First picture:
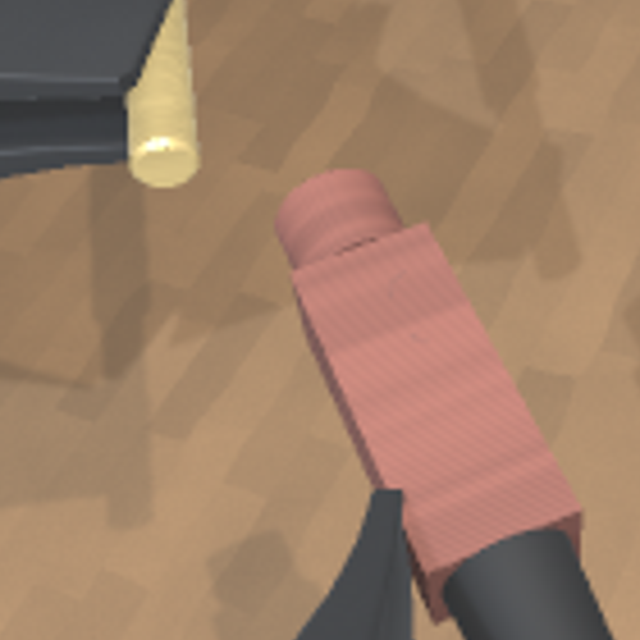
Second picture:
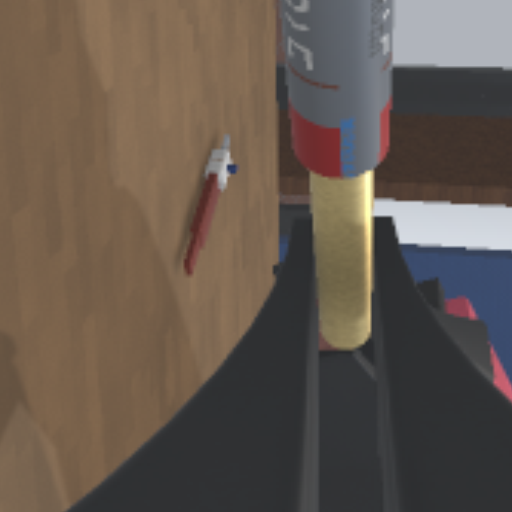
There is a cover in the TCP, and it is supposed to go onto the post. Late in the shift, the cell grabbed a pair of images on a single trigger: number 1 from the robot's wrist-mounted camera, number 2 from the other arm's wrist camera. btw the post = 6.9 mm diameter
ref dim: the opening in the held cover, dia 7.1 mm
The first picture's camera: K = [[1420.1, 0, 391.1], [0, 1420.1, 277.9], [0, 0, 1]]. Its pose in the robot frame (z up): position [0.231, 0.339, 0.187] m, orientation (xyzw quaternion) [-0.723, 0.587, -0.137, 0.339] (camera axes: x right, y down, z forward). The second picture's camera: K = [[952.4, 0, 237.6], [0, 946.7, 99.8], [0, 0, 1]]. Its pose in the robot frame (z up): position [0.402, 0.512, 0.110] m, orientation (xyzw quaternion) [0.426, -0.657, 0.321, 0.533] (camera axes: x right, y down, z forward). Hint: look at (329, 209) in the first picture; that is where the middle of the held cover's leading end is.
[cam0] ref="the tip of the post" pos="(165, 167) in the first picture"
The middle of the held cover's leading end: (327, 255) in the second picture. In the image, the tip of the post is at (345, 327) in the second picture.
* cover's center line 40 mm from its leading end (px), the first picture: (496, 550)
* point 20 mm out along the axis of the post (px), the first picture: (176, 323)
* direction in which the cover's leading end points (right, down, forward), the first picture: [-0.37, -0.73, 0.58]
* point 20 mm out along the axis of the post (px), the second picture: (347, 386)
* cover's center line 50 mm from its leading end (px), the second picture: (323, 332)
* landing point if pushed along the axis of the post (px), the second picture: (326, 231)
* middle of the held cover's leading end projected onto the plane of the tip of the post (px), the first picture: (320, 159)

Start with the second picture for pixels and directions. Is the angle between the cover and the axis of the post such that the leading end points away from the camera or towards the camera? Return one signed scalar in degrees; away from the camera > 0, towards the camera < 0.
-13

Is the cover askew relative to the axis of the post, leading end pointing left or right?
right

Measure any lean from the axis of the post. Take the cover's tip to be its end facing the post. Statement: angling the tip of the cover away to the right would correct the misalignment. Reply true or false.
false

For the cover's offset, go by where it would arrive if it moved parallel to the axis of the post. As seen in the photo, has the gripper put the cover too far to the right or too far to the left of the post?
It has put it too far to the left.

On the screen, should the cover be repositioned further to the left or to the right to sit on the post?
It should be repositioned further to the right.

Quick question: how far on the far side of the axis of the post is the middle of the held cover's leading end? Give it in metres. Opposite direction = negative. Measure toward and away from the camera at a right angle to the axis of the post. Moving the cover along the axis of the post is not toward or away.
0.0155
